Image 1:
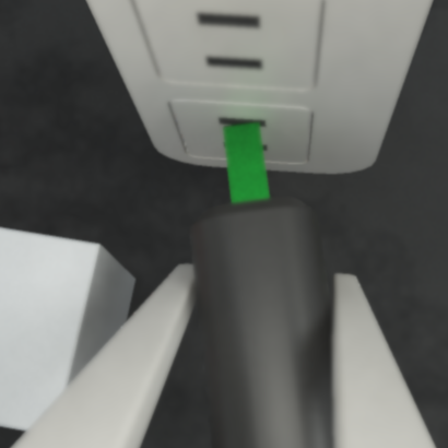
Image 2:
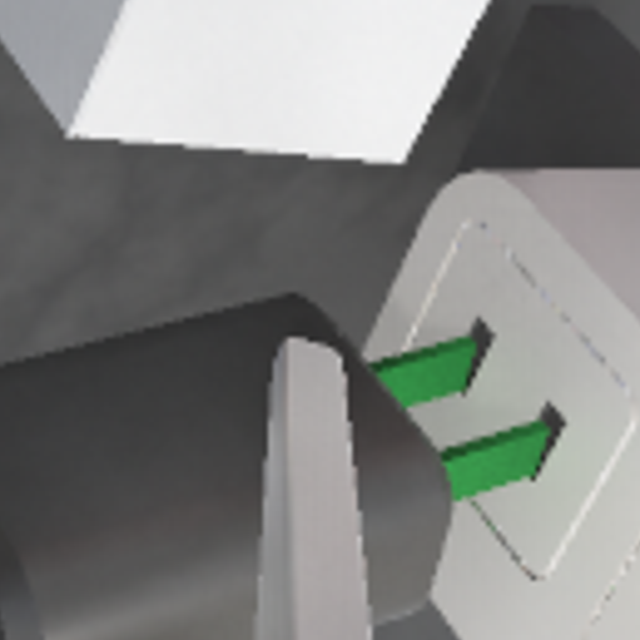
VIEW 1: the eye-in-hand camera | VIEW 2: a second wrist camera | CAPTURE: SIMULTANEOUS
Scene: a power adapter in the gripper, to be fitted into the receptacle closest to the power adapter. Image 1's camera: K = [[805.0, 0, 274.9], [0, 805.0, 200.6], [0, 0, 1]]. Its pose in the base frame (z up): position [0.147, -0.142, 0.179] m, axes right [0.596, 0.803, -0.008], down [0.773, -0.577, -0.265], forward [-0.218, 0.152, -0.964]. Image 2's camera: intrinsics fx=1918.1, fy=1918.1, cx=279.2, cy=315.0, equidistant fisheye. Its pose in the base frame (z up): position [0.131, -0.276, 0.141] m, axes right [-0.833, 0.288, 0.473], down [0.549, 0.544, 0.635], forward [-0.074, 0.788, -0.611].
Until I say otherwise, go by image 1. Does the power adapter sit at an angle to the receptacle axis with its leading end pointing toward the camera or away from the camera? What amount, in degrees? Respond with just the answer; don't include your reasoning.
away, 1°
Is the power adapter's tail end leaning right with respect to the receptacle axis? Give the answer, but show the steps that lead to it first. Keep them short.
Leading end at [243, 137]
50 mm back along its center line: [280, 424]
If it were straight, that would be at [218, 426]
The difference has a component of 60.8 px right
At about 6.15 px/mm, that's 60.8 / 6.15 = 9.9 mm
Its tail end leans asin(9.9 / 50) = 11° that way, so its leading end points left
=> yes
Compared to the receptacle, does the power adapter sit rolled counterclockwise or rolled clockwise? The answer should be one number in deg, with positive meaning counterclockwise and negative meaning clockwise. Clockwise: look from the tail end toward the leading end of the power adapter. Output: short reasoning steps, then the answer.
Across its leading end, its midline runs from [226, 139] to [261, 134]
Matched to the receptacle, that would run from [226, 139] to [261, 135]
So it's rolled about 1° counterclockwise
=> +1
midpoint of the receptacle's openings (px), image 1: [243, 134]
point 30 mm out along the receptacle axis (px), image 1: [229, 300]
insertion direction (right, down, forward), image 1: [0.07, -0.96, 0.26]
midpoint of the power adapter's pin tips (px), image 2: [503, 404]
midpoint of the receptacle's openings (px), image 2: [505, 398]
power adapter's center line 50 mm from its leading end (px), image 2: [30, 543]
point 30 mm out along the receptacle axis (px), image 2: [250, 428]
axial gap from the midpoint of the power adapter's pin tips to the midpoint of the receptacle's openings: 0.7 mm
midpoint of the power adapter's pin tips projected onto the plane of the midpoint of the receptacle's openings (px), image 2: [509, 403]
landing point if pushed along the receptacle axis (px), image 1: [243, 133]
